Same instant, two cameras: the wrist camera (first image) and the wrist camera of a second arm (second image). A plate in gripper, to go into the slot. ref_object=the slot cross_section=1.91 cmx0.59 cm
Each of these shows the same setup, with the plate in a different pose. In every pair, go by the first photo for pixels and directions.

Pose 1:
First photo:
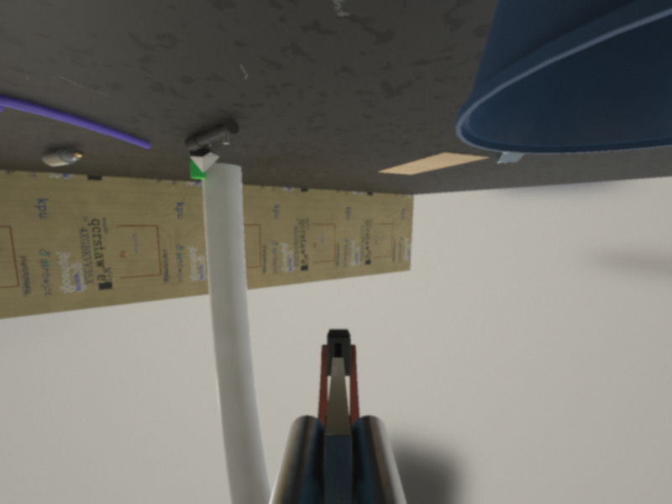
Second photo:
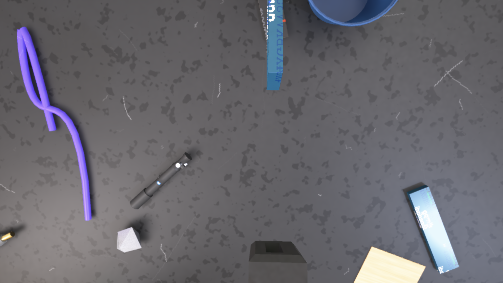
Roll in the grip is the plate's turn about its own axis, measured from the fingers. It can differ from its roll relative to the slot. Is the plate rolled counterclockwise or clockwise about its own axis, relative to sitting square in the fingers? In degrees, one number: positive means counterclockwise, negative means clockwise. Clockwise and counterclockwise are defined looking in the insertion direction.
0
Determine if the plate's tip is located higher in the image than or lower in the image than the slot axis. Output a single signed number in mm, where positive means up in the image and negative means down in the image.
0
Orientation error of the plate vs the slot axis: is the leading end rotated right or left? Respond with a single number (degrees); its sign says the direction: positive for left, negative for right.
0
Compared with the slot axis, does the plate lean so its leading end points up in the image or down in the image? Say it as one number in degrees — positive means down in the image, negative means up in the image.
0
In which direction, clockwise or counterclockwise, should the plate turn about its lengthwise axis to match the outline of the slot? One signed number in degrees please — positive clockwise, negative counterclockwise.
0
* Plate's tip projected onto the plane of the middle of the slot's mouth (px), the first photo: (337, 356)

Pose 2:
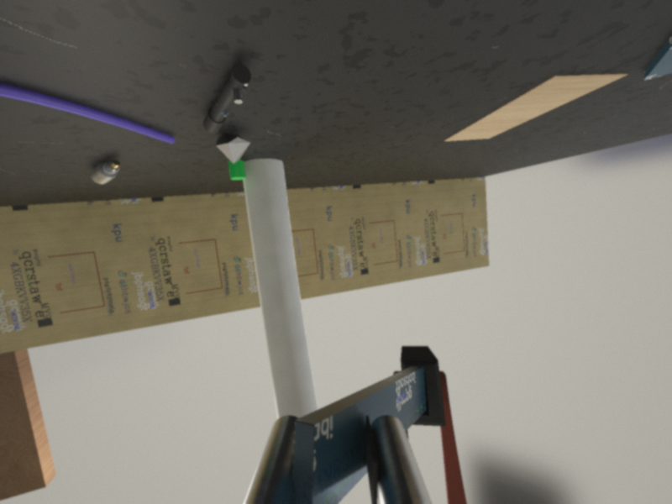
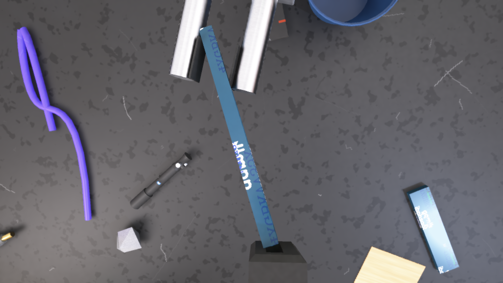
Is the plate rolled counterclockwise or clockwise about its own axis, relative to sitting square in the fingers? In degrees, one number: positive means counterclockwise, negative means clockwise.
-1
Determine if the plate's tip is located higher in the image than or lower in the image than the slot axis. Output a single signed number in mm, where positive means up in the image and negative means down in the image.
3
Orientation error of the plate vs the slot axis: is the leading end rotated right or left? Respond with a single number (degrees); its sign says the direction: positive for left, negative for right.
-18
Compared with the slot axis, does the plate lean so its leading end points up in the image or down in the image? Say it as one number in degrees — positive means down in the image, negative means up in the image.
1
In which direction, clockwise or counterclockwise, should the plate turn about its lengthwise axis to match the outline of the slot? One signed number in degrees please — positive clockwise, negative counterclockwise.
-2
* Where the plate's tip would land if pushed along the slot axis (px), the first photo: (419, 386)
